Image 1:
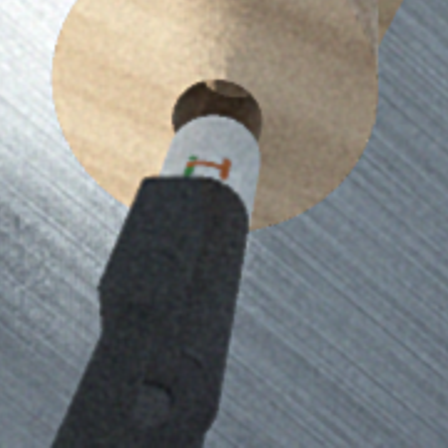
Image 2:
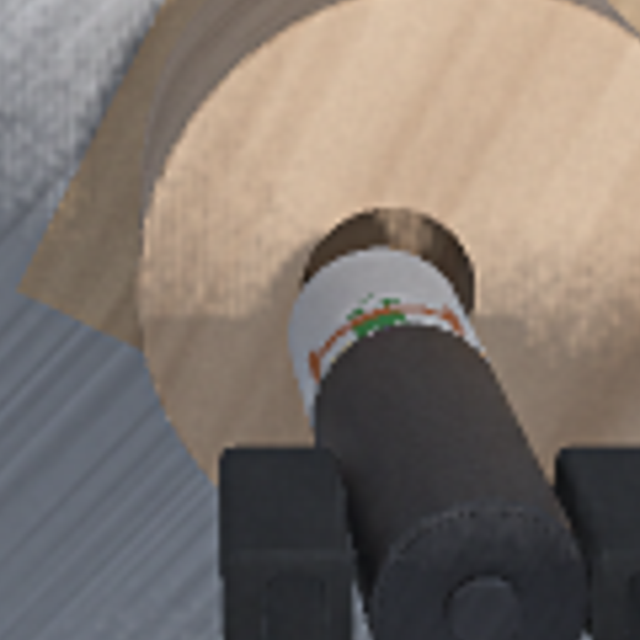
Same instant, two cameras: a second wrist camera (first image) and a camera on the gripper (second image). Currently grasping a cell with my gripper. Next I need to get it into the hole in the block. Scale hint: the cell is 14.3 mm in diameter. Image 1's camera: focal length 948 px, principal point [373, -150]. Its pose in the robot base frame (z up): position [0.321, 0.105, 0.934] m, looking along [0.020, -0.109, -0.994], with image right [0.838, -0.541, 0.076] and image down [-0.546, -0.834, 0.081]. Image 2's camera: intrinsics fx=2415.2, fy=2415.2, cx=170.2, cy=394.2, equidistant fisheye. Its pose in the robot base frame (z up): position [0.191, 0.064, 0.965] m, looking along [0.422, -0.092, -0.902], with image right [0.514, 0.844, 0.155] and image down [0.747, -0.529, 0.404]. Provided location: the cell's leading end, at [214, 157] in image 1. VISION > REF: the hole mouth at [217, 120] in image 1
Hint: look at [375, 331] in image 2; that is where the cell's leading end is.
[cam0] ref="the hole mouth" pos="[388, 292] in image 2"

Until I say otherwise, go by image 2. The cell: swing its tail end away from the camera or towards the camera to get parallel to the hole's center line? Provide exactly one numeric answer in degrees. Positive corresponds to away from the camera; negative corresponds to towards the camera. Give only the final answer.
-2.7

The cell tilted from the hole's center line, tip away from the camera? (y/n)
No

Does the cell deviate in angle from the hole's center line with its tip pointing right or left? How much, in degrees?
2.5° left

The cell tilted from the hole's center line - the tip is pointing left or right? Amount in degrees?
2.5° left

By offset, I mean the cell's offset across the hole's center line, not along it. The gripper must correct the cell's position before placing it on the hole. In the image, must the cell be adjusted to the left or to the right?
To the right
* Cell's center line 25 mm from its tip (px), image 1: [188, 254]
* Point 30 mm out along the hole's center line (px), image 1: [180, 236]
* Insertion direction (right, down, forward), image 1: [0.00, -0.24, 0.97]
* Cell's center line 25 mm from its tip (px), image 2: [422, 451]
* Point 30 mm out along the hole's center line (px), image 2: [423, 415]
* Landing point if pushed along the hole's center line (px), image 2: [367, 301]
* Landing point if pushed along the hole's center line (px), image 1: [222, 130]
